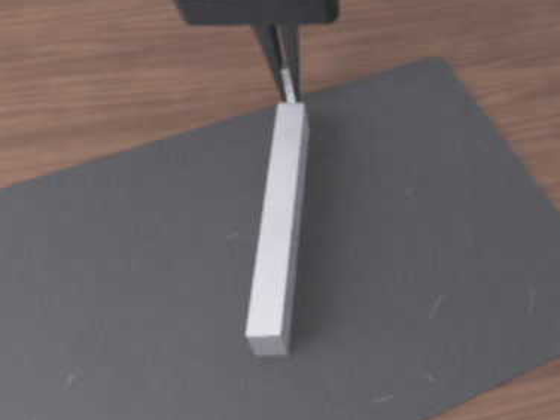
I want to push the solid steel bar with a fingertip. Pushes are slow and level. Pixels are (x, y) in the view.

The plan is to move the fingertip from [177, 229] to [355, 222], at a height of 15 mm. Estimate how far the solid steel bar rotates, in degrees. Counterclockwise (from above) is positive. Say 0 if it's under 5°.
35
